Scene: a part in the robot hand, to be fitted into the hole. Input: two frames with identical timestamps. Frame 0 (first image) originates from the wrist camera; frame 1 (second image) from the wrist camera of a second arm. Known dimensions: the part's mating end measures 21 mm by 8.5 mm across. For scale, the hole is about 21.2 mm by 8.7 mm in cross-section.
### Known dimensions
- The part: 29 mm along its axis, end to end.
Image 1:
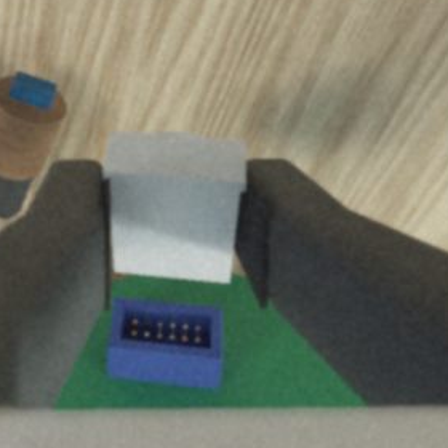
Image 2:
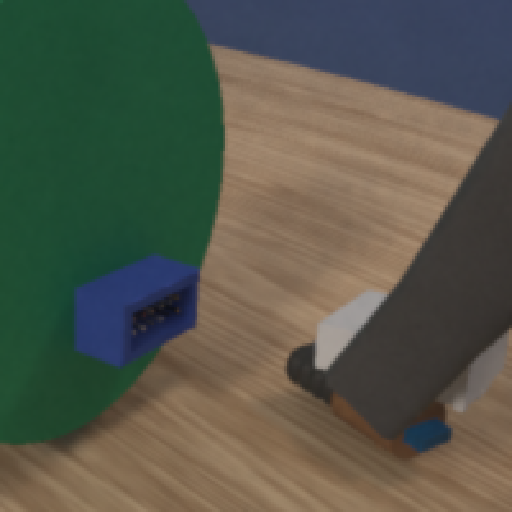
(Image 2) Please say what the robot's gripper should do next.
Swing the part's tail end 4° down in the image, pivoting on its leading end. Move the part 9 mm down in the image and 6 mm farther from the camera. Then push it straight in.
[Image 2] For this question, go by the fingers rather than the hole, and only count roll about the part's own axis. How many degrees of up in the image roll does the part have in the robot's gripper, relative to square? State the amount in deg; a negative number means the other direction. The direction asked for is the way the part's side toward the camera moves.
8
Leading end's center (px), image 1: (173, 258)
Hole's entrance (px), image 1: (166, 327)
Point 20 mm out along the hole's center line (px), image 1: (169, 275)
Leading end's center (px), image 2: (341, 326)
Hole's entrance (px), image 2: (162, 317)
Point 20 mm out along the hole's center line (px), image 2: (244, 345)
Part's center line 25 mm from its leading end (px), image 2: (468, 359)
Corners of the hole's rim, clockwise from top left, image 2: (132, 313), (193, 283), (190, 320), (130, 352)
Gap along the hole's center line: 41 mm
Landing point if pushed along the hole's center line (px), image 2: (163, 269)
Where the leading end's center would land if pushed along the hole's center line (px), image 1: (166, 371)
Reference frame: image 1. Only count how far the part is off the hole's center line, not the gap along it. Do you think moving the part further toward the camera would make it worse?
Yes
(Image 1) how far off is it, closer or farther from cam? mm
closer, 11 mm
